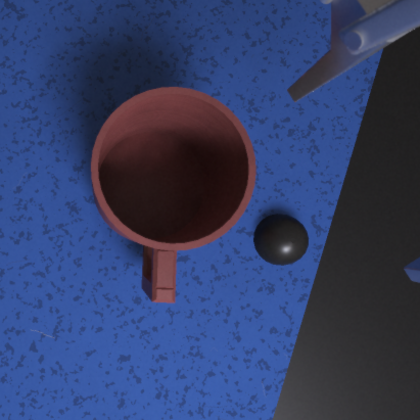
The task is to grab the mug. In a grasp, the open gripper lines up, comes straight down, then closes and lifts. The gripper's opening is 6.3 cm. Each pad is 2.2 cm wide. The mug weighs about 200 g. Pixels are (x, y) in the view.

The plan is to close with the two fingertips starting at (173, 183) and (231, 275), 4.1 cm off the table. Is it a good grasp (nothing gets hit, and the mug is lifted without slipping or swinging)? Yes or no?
Yes
